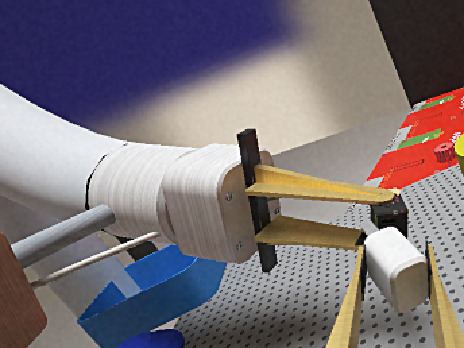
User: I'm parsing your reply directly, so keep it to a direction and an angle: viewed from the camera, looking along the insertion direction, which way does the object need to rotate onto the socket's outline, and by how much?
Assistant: clockwise 6°
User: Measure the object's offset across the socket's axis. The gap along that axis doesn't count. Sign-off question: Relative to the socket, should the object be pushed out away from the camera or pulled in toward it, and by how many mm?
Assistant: Out away from the camera, 7.6 mm
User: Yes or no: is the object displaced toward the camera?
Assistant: Yes
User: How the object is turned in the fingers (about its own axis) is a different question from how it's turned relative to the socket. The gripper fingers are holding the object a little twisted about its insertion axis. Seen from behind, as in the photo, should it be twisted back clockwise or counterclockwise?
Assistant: Clockwise
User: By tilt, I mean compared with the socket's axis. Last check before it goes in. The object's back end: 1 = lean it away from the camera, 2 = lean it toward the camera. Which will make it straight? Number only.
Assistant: 2
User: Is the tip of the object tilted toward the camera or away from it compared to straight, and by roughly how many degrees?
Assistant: Toward the camera, 5°
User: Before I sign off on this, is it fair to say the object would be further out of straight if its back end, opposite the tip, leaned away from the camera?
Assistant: Yes
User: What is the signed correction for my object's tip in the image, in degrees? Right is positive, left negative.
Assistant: 17°
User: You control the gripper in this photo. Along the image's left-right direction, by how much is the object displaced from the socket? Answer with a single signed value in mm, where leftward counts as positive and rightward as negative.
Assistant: +11.9 mm
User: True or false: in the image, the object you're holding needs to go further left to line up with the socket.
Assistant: False
